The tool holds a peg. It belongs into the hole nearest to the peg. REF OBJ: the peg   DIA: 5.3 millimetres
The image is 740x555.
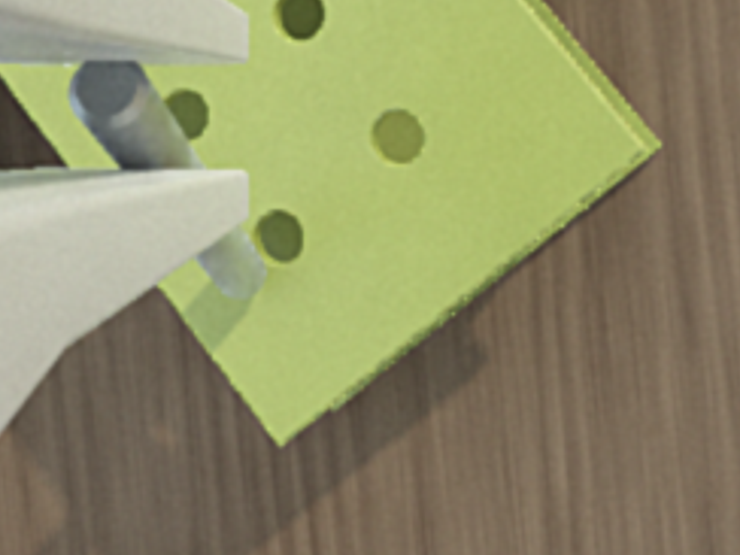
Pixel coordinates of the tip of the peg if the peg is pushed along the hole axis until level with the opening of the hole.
(247, 273)
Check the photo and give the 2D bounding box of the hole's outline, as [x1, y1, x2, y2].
[252, 211, 303, 264]
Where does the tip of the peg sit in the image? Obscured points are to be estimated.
(241, 275)
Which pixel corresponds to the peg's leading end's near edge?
(260, 271)
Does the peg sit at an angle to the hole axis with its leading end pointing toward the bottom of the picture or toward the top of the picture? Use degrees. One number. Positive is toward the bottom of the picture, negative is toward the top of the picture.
+13.5
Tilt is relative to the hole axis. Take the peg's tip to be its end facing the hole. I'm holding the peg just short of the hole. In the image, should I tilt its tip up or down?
Up
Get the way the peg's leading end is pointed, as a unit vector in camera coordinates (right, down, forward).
[0.05, 0.29, 0.95]
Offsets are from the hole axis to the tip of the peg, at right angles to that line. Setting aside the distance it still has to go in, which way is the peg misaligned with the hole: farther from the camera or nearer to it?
Farther
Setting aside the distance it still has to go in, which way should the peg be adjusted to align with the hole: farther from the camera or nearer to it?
Nearer
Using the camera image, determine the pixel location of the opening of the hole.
(277, 238)
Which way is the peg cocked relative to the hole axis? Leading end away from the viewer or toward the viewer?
away
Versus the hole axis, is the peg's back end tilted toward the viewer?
yes
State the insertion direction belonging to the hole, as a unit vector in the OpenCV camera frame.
[0.24, 0.00, 0.97]
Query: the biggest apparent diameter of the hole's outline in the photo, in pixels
53
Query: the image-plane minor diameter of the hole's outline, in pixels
50
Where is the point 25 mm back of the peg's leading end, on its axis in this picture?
(201, 219)
